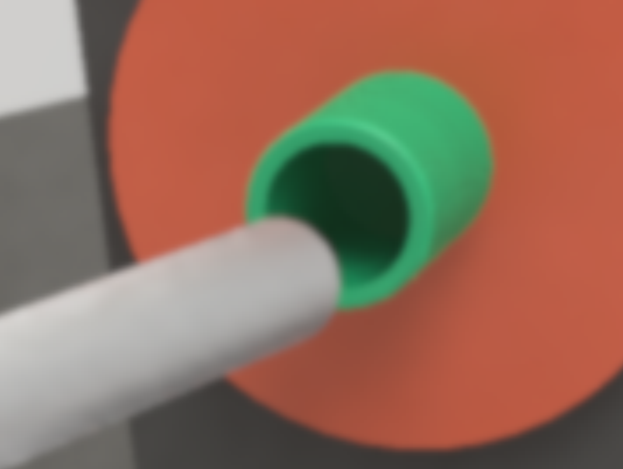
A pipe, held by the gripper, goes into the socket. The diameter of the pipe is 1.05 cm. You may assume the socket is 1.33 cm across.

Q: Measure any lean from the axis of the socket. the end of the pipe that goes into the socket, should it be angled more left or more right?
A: left
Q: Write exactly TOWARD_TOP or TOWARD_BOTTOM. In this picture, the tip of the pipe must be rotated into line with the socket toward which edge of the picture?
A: TOWARD_TOP
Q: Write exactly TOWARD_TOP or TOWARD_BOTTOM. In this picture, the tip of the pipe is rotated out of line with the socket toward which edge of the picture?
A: TOWARD_BOTTOM
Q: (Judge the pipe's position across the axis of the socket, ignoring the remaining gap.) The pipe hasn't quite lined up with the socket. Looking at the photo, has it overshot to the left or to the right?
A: It has overshot to the right.
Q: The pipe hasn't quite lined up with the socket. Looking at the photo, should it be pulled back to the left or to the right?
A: It should be pulled back to the left.
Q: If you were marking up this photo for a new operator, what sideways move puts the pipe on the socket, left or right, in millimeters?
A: Left, 2 mm
